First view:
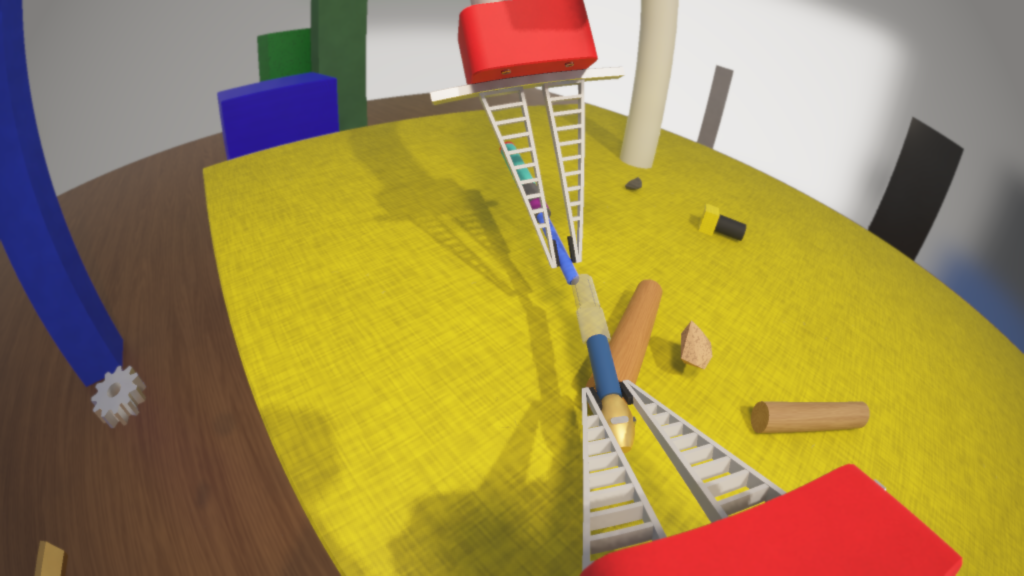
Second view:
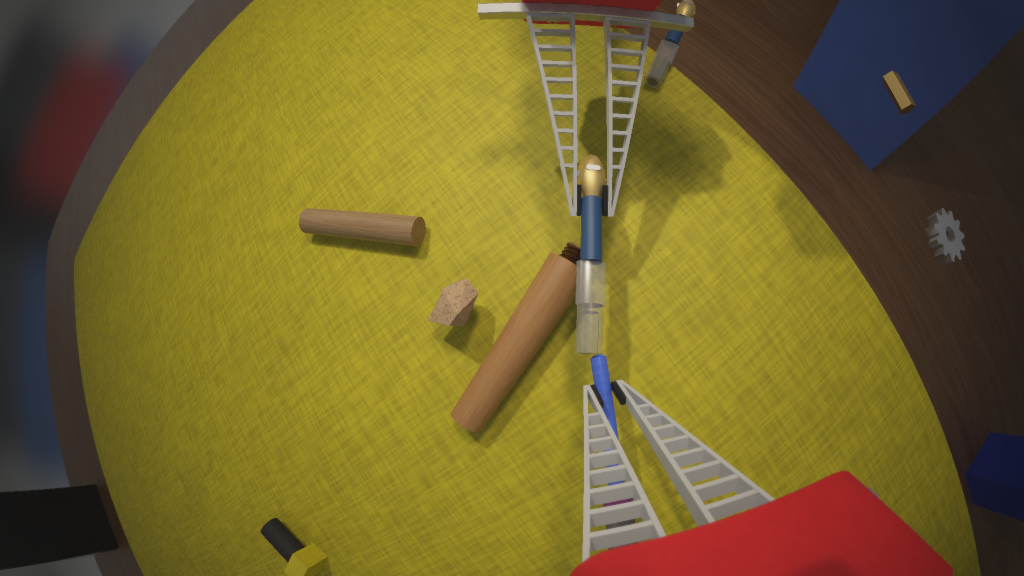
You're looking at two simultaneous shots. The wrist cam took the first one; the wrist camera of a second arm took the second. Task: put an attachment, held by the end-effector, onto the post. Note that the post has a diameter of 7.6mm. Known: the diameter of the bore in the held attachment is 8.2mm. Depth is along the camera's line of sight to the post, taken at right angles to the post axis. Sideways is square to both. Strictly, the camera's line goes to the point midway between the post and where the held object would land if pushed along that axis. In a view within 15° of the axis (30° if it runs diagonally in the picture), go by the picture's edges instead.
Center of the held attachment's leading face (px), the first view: (581, 282)
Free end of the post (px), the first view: (574, 281)
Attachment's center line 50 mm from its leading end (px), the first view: (599, 350)
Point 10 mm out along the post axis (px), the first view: (580, 294)
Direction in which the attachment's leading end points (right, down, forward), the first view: [-0.04, -0.67, 0.74]
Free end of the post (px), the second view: (597, 355)
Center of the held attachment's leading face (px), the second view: (588, 353)
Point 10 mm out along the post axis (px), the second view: (594, 334)
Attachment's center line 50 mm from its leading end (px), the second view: (591, 250)
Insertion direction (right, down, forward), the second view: [0.11, 0.94, -0.33]
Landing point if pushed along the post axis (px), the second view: (589, 356)
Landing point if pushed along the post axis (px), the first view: (580, 280)
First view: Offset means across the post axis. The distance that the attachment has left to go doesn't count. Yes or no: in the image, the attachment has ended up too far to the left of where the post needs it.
No
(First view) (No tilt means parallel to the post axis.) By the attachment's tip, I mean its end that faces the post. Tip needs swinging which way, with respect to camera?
Toward the camera.
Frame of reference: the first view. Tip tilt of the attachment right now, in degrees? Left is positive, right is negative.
-8°
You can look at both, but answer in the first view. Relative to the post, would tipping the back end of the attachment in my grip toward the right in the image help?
Yes
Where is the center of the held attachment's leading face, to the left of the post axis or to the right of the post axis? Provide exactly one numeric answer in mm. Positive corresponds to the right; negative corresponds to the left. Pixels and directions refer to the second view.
-4.0
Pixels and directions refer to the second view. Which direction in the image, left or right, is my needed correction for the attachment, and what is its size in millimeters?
Right, 4.0 mm
